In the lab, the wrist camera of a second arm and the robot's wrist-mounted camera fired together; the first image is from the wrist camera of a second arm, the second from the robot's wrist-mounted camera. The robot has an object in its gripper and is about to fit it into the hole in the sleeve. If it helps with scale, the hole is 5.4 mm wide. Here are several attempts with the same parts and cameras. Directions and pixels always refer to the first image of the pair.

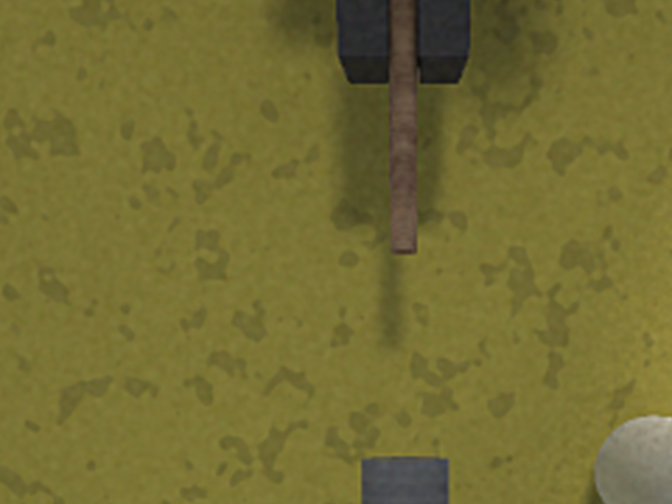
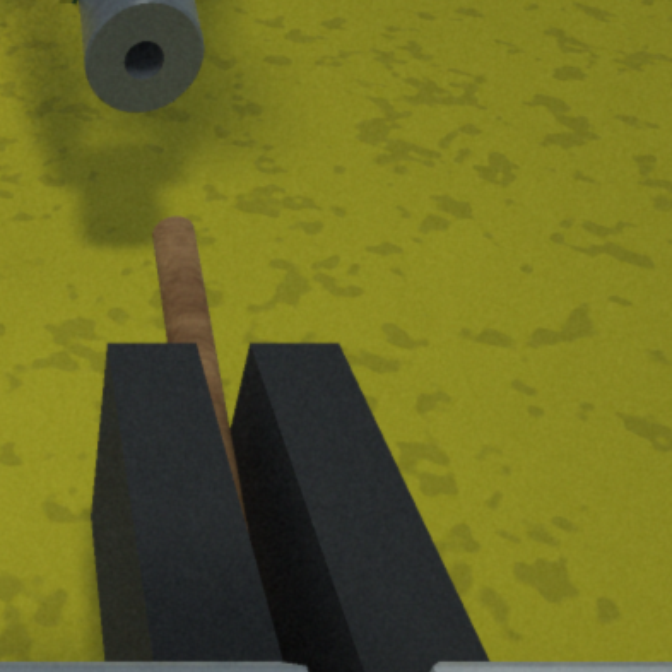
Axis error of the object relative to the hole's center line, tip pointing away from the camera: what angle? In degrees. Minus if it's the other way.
0
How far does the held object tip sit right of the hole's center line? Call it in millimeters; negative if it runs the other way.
-0.2
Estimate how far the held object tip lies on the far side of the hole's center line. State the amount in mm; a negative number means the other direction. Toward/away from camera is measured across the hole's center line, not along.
0.0
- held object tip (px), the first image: x=403, y=252

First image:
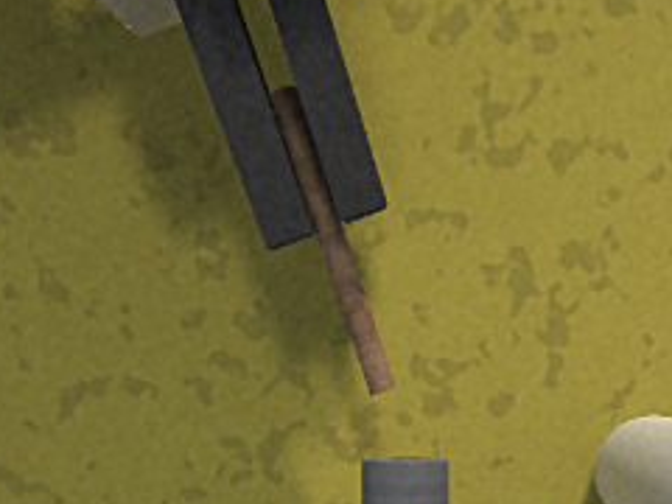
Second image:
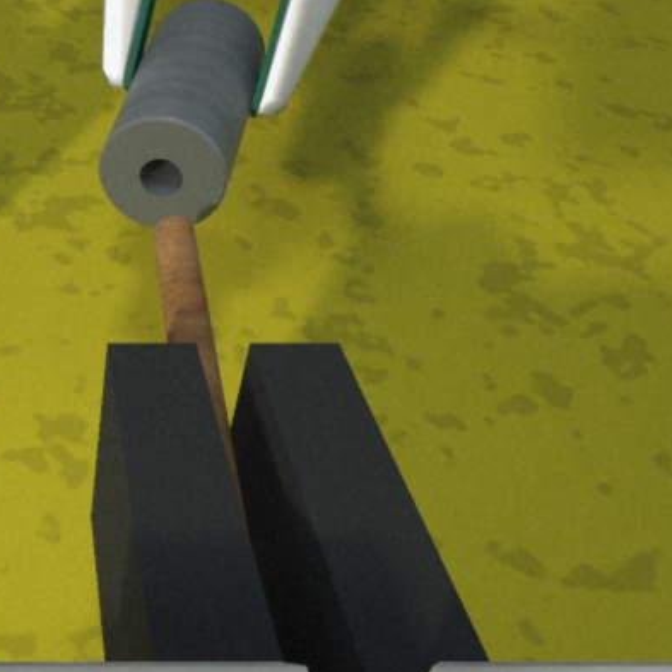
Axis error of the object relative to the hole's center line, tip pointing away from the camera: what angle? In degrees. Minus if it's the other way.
1
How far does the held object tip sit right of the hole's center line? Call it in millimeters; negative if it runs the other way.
-4.0
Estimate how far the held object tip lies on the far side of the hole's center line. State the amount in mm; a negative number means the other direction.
-2.1
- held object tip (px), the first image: x=383, y=391

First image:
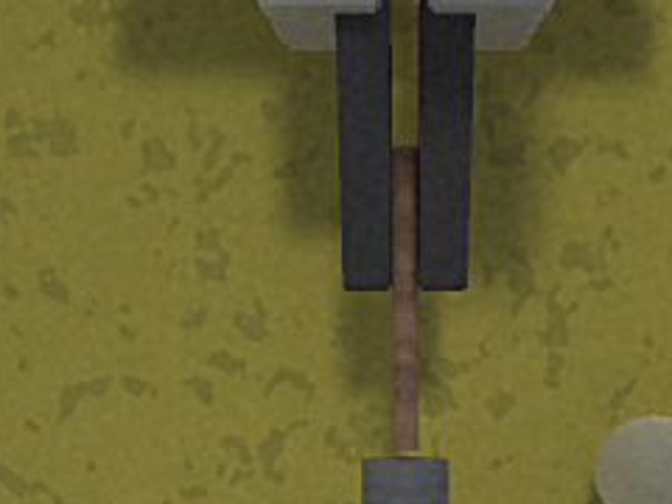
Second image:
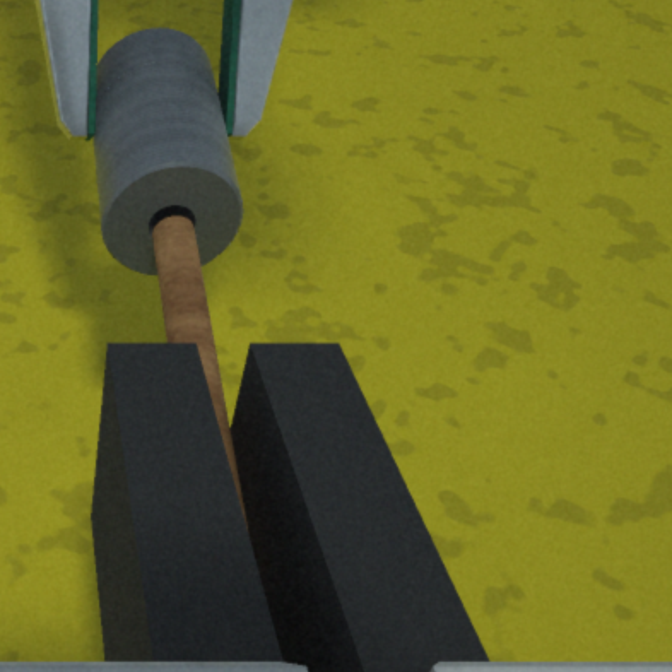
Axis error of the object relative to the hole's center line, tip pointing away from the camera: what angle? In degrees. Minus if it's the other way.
0
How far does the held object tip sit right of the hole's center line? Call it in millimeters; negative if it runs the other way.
0.0
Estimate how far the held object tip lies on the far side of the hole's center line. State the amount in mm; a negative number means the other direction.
0.0
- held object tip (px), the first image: x=405, y=450

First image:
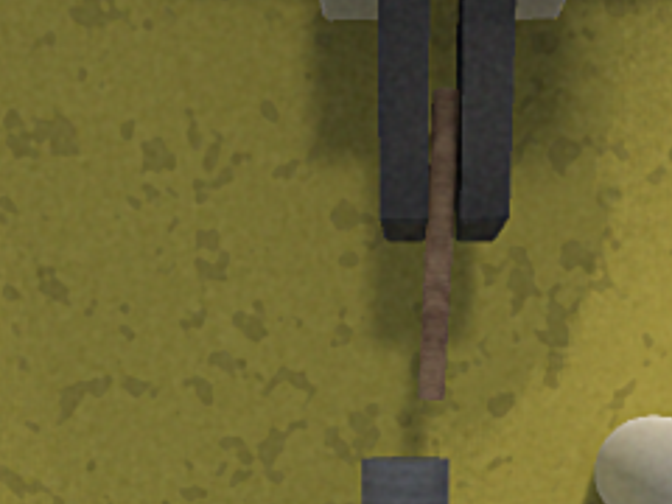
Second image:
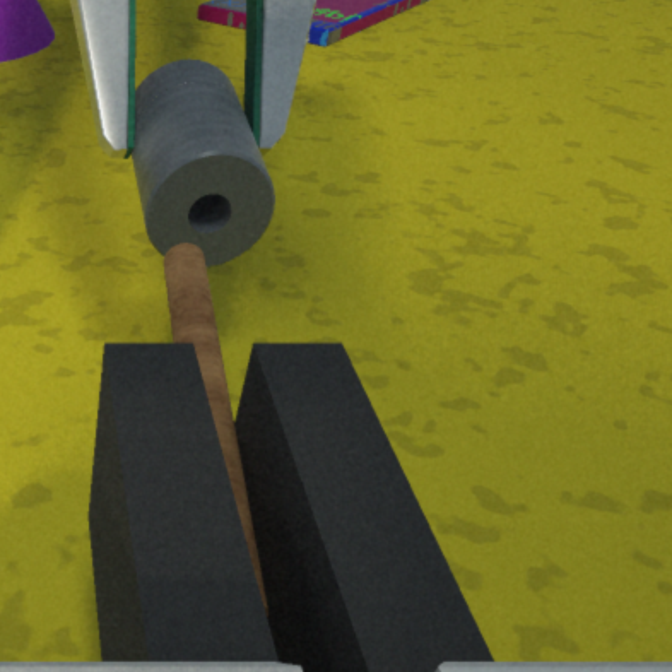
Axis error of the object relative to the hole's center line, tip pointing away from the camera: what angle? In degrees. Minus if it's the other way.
-1
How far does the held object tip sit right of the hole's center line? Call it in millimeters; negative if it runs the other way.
4.7
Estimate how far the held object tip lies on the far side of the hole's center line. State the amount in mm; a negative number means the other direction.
0.1
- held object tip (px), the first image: x=431, y=399

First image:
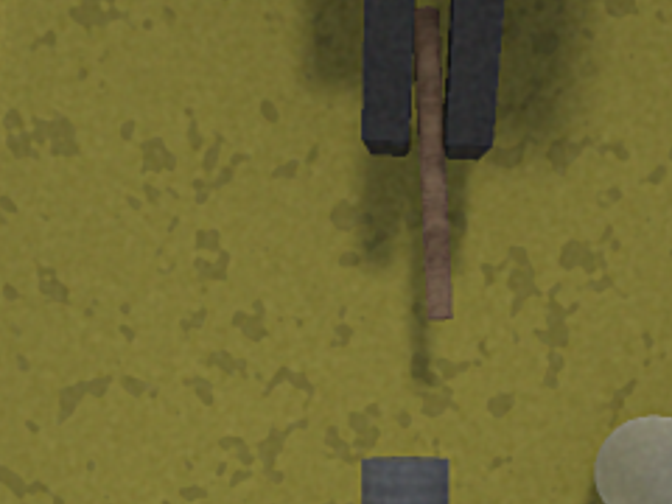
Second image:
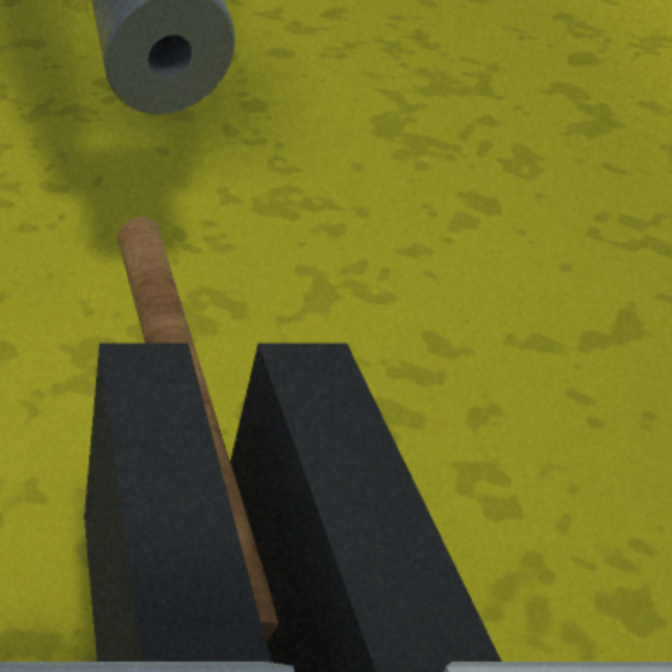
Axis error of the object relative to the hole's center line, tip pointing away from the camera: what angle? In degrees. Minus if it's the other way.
0
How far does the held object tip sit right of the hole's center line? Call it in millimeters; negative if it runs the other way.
6.4
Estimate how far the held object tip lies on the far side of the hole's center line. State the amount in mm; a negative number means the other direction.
6.6
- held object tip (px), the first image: x=440, y=318
